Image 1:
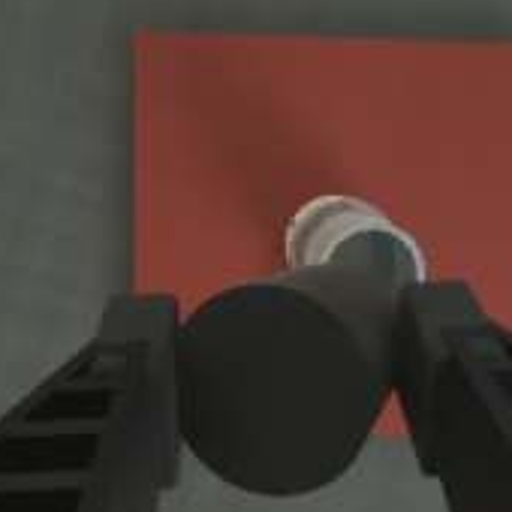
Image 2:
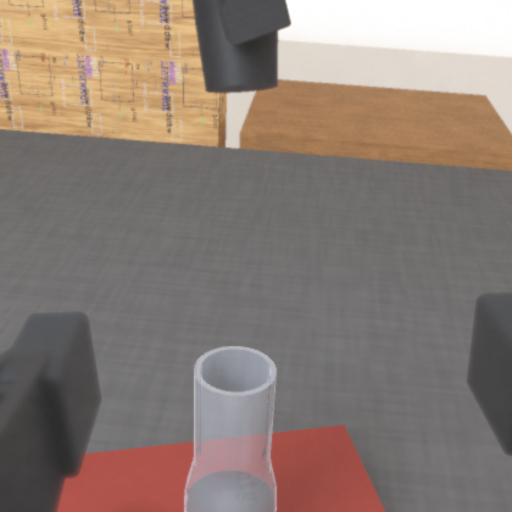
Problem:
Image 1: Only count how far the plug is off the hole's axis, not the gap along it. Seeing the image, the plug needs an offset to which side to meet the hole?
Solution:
The right
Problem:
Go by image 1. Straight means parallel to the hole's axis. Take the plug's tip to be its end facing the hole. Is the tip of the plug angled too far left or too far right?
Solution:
Too far right
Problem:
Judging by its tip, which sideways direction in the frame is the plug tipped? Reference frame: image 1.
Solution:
Right
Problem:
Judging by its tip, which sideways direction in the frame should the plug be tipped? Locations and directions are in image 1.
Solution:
Left
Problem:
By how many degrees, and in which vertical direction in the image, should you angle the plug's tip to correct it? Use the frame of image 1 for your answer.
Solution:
2.0° down
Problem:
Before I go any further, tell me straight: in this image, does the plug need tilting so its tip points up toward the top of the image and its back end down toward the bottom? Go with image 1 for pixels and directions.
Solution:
No
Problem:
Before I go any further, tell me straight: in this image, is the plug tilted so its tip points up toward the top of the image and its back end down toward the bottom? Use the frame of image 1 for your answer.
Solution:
Yes
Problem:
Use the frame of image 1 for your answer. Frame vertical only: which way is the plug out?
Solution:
Toward the top
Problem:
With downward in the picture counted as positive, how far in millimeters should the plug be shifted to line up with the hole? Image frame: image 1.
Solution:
+2.9 mm
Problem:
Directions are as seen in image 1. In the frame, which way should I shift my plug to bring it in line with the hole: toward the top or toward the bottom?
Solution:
bottom
